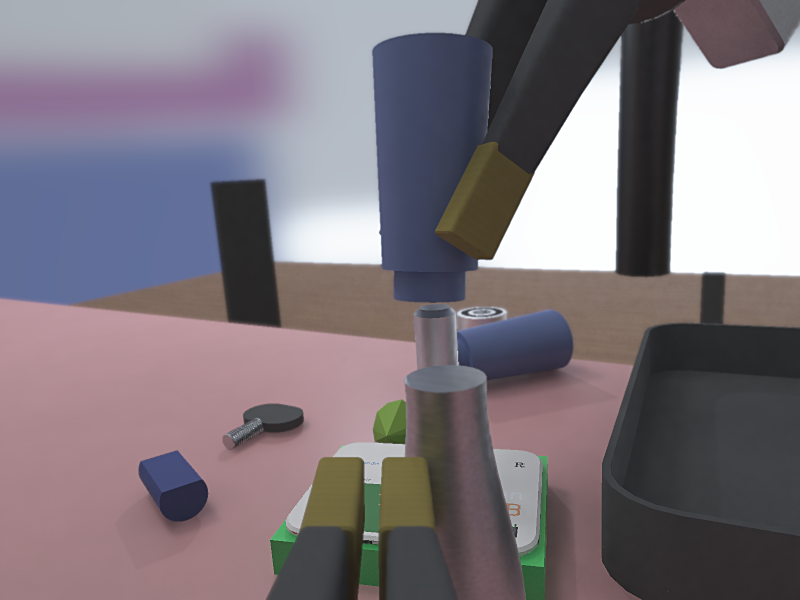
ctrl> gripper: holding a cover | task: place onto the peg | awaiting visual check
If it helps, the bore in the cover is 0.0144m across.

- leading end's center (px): (429, 299)
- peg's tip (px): (434, 307)
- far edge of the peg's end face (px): (434, 304)
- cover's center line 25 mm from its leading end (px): (430, 218)
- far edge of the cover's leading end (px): (429, 295)
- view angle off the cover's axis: 84.2°
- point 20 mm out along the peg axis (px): (431, 244)
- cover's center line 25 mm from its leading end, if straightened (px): (424, 219)
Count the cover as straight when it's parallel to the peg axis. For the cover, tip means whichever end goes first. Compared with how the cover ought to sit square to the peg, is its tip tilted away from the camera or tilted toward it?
Toward it
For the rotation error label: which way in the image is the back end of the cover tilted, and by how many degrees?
Right, 3.7°
